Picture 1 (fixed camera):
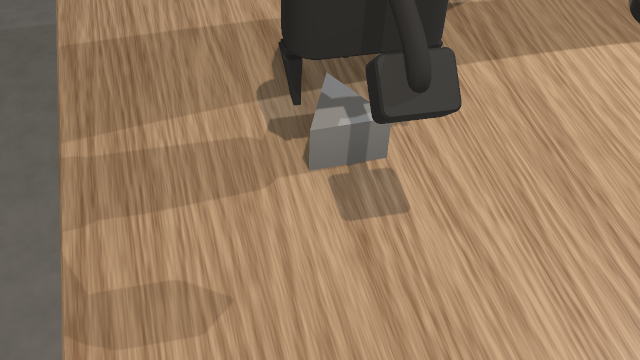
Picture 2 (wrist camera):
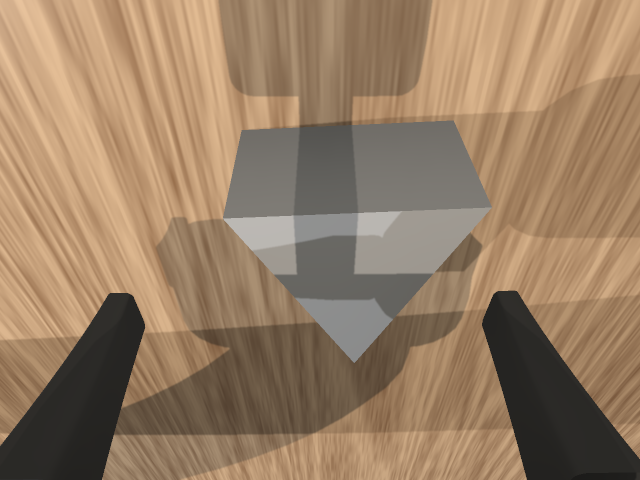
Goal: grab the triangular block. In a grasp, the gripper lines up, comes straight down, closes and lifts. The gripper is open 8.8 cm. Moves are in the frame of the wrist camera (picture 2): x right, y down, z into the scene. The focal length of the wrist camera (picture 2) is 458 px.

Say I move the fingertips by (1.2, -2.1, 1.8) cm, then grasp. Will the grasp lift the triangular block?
Yes.

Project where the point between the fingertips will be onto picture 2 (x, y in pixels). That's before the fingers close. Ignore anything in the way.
(355, 228)

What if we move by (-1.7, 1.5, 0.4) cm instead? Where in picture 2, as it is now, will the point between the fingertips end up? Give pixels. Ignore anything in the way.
(250, 365)

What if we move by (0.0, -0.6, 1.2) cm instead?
(314, 281)
